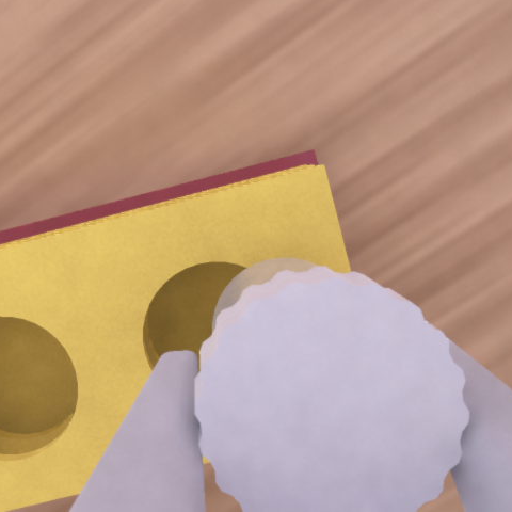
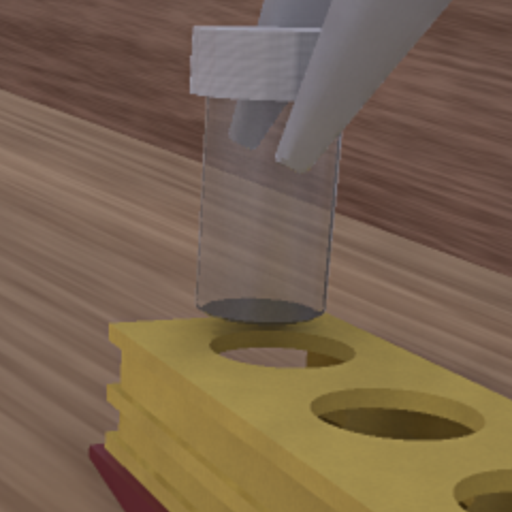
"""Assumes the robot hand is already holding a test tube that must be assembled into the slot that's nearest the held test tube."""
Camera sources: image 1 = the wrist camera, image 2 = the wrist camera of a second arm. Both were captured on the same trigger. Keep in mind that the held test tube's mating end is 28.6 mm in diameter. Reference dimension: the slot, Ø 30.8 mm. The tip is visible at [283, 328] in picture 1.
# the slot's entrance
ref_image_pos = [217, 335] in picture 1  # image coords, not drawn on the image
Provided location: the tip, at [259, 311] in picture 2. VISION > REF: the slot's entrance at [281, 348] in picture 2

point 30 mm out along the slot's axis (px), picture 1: [222, 370]
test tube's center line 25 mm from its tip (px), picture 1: [299, 355]
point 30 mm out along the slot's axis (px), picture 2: [293, 206]
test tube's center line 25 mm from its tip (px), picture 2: [267, 196]
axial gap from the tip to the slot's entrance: 5.0 mm
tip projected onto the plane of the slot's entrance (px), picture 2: [257, 333]
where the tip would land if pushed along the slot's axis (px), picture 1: [281, 323]

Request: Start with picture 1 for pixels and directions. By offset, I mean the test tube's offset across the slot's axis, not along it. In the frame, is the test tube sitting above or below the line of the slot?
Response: Above

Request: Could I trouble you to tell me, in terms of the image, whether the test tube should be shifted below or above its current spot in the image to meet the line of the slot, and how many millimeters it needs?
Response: Below, 2.7 mm

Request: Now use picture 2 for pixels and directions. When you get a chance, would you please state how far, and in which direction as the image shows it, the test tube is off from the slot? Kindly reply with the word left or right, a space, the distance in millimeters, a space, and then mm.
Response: left 5.4 mm

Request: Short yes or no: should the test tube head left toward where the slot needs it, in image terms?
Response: No
